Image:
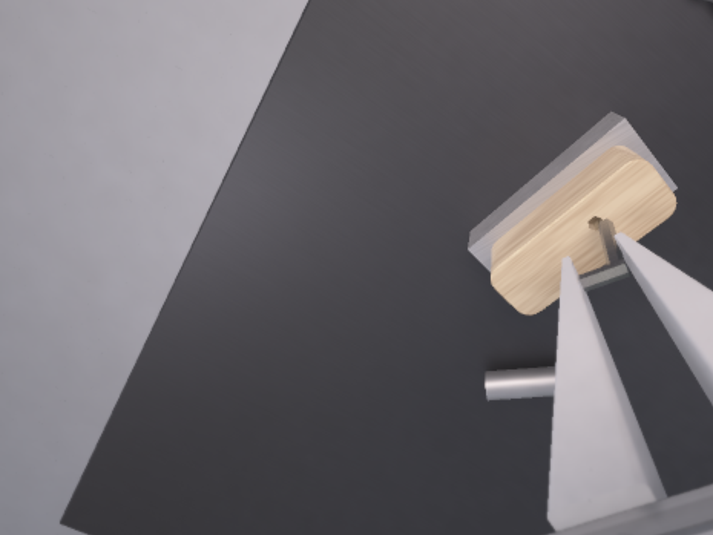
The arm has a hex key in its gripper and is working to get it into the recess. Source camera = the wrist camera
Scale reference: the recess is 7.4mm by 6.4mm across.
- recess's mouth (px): (595, 223)
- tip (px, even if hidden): (605, 224)
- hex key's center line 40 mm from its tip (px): (617, 271)
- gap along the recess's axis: 8.3 mm
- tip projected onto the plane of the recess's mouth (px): (601, 218)

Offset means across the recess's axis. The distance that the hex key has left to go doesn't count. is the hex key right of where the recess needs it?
yes

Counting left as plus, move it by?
2.4 mm

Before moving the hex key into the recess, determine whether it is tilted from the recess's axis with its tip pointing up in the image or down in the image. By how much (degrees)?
up, 4 degrees

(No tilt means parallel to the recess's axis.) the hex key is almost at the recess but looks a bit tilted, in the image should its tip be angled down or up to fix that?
its tip should be angled down.

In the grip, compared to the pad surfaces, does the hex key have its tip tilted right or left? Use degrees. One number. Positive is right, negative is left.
8

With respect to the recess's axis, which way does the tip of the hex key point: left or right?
right

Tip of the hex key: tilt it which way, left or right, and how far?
6° to the left

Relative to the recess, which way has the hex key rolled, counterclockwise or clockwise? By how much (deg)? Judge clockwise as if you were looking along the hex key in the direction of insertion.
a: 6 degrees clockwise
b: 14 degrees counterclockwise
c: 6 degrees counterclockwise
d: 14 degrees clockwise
d

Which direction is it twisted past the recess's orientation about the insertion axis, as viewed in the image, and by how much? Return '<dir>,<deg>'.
clockwise,14
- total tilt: 8 degrees
